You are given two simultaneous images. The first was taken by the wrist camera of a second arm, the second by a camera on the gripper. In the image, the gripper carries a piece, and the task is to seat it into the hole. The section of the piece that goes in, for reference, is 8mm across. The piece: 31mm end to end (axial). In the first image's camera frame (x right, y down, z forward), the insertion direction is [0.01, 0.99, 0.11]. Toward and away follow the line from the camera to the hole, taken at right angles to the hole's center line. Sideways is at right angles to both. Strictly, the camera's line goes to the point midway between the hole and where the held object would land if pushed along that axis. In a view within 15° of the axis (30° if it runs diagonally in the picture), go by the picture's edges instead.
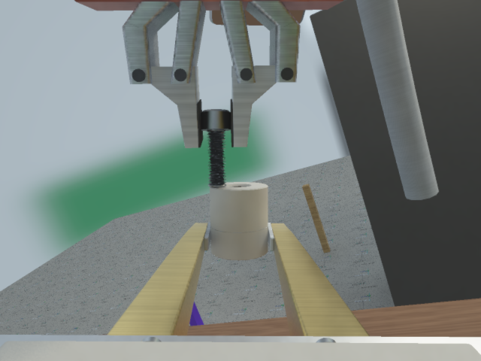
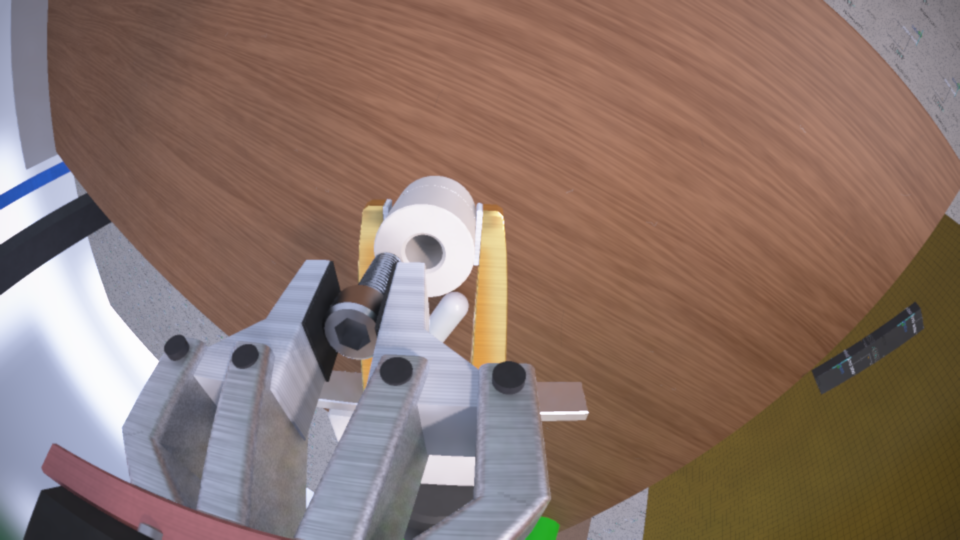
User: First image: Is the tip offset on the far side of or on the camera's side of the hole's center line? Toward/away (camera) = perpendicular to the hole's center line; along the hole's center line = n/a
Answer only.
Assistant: Camera's side
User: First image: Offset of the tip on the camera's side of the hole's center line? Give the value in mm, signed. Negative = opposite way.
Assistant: 3
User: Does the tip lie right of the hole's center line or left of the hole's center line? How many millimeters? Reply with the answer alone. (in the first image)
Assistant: Left, 9 mm
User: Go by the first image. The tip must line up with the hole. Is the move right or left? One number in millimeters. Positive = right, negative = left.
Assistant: 9
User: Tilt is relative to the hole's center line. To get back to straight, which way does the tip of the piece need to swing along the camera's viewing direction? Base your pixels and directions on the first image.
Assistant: Away from the camera
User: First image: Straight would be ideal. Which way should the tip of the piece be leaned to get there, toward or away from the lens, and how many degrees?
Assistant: Away from the lens, 3°
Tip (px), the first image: (217, 186)
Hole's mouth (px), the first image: (238, 185)
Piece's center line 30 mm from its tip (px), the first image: (215, 113)
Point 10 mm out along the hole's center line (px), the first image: (238, 162)
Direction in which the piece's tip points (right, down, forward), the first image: [0.02, 1.00, 0.06]
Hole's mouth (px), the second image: (423, 253)
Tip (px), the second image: (387, 266)
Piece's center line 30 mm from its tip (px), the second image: (353, 331)
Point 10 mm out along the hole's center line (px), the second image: (417, 272)
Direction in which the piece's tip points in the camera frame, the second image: [0.00, -0.41, 0.91]
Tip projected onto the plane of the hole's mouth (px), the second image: (388, 265)
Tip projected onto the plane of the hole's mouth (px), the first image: (217, 186)
